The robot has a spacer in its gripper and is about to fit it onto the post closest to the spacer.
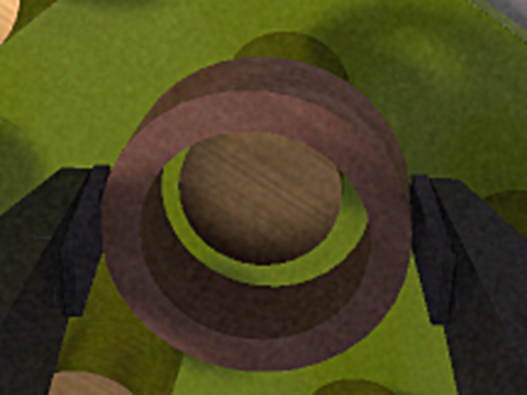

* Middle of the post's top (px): (259, 192)
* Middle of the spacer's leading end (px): (266, 193)
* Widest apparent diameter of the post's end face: 164 px
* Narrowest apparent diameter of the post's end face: 148 px
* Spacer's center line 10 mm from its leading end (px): (258, 224)
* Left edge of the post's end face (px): (180, 171)
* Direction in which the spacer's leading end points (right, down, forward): [0.08, -0.41, 0.91]
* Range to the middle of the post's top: 14.4 cm
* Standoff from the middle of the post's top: 1.1 mm
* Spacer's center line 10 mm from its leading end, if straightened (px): (258, 224)
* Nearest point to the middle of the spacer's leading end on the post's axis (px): (258, 196)
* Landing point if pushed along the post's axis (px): (267, 190)
